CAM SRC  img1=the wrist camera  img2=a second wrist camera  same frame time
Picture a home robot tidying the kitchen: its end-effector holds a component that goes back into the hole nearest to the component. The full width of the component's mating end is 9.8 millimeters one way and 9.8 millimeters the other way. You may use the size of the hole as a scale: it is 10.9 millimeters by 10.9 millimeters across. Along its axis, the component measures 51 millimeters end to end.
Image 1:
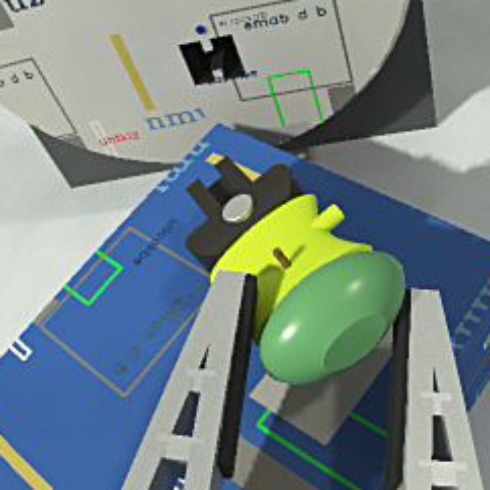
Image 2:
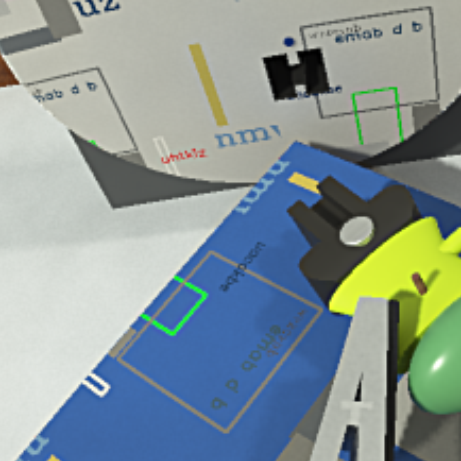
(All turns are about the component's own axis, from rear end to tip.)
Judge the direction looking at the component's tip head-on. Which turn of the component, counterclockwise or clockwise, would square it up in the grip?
Counterclockwise

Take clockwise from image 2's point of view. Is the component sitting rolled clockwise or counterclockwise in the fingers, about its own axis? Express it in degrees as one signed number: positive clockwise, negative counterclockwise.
-35
